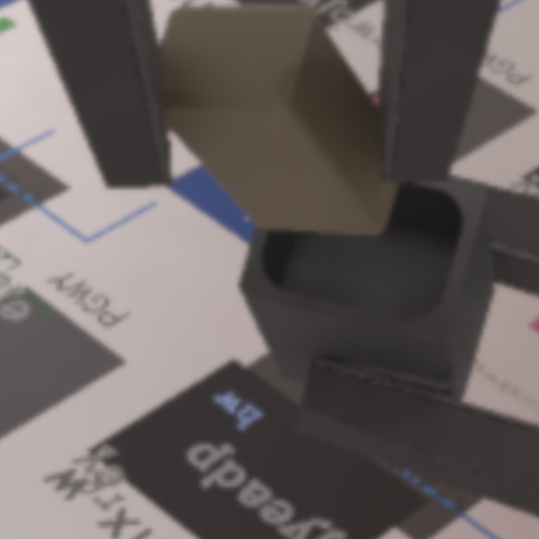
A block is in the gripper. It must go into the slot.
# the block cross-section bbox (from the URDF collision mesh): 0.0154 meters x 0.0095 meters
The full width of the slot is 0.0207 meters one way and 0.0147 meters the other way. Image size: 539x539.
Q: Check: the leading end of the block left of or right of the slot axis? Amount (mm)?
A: left, 1.5 mm
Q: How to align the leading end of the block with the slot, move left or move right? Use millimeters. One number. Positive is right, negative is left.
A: 1.5
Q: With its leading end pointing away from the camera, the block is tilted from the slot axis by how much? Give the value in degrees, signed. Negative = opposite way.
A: -10
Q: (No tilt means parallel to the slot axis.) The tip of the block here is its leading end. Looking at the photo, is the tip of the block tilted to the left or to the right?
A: To the right.
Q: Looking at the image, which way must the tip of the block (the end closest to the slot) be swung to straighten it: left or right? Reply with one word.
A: left
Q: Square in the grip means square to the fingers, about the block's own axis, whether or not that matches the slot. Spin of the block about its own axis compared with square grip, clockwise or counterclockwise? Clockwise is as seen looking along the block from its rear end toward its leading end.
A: clockwise
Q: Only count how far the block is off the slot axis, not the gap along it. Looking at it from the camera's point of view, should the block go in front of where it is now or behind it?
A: behind
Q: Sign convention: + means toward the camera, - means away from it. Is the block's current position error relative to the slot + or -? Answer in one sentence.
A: The error is +.
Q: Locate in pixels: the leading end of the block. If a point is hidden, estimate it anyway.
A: [332, 190]
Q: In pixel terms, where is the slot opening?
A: [361, 240]
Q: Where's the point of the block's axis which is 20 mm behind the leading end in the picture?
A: [231, 61]
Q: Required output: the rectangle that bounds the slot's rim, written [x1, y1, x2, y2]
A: [252, 153, 472, 327]
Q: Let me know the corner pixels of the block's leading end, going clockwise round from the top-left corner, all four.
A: [285, 151], [403, 156], [381, 231], [265, 224]
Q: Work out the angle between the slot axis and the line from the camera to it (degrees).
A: 28 degrees
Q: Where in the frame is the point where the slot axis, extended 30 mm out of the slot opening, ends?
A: [317, 72]
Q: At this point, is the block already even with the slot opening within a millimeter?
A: no
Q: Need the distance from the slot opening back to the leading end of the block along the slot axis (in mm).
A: 12.5 mm
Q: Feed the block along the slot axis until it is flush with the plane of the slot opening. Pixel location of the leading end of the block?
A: [349, 251]
